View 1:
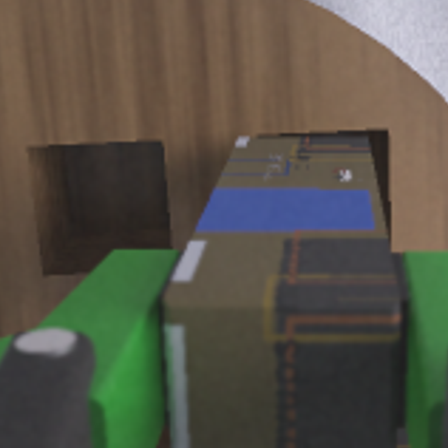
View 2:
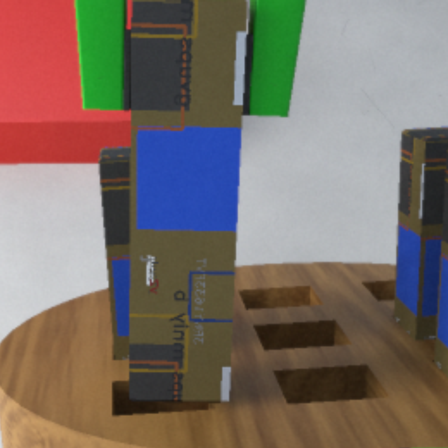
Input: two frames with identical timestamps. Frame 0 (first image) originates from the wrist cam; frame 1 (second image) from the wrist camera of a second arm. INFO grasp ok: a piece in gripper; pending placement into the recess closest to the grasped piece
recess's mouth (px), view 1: (325, 196)
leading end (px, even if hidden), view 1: (303, 199)
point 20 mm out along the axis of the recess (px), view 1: (335, 223)
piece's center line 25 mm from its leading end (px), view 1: (299, 241)
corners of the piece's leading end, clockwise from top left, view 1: (243, 141), (363, 141), (362, 256), (246, 255)
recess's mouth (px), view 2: (161, 394)
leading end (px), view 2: (178, 388)
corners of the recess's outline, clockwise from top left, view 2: (112, 381), (207, 375), (215, 409), (111, 416)
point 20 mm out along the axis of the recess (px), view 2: (156, 309)
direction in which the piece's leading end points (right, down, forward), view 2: [-0.02, 0.93, 0.37]
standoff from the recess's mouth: 1.3 mm
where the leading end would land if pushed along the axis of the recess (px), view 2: (178, 393)
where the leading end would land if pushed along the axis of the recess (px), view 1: (303, 198)

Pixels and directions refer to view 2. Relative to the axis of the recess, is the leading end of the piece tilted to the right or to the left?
left

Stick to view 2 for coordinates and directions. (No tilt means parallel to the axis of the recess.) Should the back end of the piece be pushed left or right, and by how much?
Left, 4°

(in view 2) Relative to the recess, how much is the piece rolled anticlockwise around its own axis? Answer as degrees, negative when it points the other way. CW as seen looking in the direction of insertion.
-2

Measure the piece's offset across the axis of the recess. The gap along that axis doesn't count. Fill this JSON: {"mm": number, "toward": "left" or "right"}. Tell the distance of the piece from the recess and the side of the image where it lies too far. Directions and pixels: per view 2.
{"mm": 3.9, "toward": "right"}

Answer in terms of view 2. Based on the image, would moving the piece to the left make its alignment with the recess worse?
No

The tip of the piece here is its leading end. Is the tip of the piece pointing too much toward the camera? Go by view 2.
Yes
